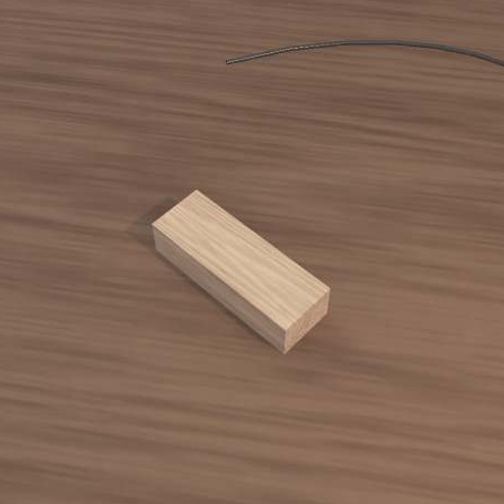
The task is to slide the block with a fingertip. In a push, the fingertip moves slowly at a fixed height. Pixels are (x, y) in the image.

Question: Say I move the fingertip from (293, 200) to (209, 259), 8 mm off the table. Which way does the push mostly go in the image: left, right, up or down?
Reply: left

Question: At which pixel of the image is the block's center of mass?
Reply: (238, 268)

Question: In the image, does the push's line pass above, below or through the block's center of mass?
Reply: Above it

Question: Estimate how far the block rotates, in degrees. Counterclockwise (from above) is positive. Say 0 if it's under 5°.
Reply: 32
